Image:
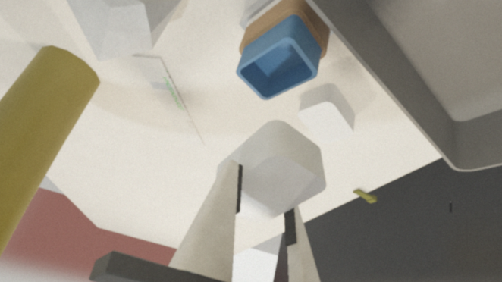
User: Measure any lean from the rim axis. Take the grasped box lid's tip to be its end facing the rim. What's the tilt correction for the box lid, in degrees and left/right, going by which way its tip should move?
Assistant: 10° right
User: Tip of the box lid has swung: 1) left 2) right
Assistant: 1
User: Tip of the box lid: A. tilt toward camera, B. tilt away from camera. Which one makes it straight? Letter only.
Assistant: A
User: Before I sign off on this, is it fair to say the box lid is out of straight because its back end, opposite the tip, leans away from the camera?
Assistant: No
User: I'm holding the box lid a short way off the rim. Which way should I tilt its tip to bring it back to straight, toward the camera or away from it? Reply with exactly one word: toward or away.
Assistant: toward
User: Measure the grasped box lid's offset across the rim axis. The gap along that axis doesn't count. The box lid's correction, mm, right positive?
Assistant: -8.5 mm
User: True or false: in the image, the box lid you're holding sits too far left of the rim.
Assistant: False
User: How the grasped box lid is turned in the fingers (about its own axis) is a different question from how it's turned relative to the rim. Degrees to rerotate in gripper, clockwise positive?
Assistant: +8°
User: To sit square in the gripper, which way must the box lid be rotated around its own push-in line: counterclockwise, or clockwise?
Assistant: It must be rotated clockwise, by 8 degrees.
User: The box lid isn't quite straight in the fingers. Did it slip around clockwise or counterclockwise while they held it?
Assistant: It slipped around counterclockwise, 8 degrees.
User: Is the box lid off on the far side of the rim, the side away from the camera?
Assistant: Yes
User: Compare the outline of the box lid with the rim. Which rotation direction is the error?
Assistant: Counterclockwise
